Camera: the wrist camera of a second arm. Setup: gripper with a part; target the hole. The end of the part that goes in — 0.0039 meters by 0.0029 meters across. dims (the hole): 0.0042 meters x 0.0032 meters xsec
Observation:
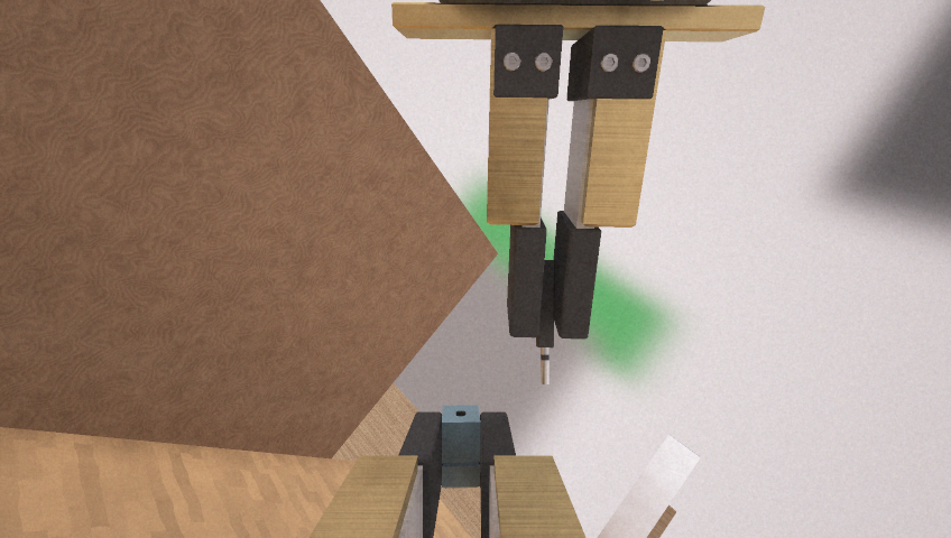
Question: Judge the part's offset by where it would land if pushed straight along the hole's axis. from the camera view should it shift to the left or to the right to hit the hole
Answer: to the left
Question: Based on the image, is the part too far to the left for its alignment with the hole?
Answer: No
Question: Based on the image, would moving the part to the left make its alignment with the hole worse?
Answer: No
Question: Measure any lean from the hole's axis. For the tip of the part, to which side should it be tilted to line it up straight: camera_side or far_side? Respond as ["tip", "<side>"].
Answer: ["tip", "far_side"]
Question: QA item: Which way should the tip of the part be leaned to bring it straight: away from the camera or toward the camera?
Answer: The tip should be leaned 10° away from the camera.
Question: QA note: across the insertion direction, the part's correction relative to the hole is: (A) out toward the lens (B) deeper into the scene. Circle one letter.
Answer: A
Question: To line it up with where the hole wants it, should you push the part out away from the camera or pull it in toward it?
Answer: Pull in
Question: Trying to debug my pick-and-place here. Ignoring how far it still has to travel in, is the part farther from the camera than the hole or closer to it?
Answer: Farther
